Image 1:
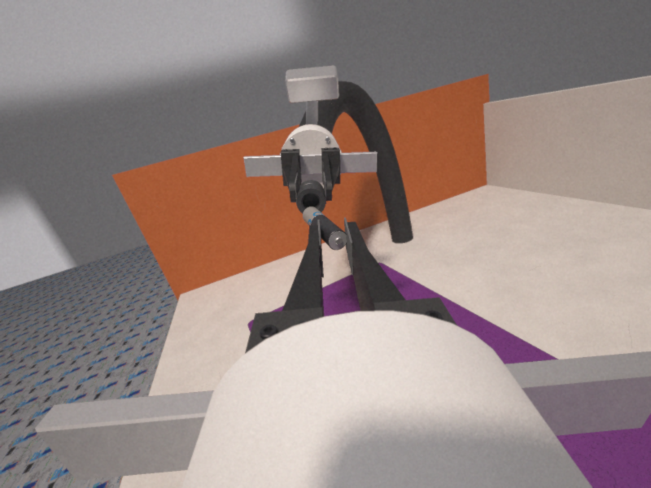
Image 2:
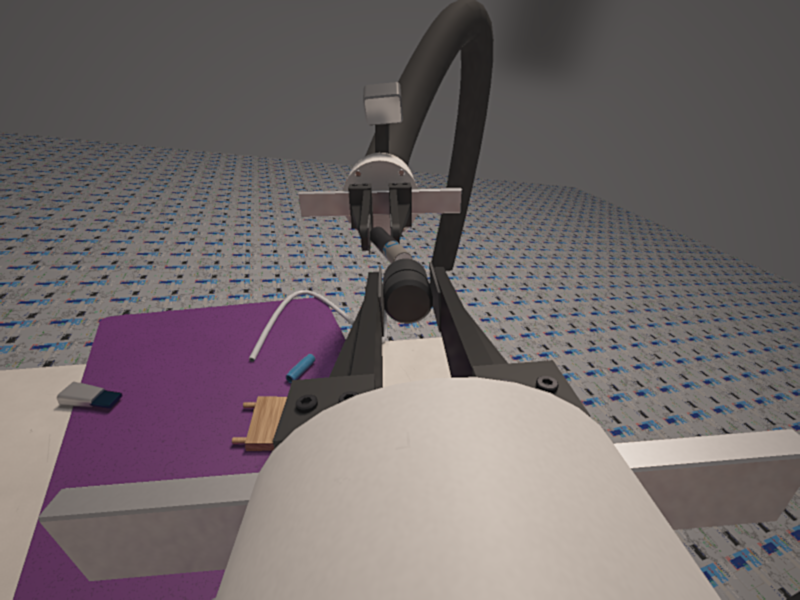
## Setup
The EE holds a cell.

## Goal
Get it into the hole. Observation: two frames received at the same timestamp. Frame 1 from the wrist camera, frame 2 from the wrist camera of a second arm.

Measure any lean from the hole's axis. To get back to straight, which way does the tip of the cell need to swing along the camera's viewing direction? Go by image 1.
Toward the camera
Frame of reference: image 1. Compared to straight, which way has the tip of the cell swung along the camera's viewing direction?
Away from the camera
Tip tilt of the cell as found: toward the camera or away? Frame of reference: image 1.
As found, the tip is tilted 4° away from the camera.
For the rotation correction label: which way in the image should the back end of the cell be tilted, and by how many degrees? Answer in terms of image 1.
Left, 18°
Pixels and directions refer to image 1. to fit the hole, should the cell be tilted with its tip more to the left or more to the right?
right
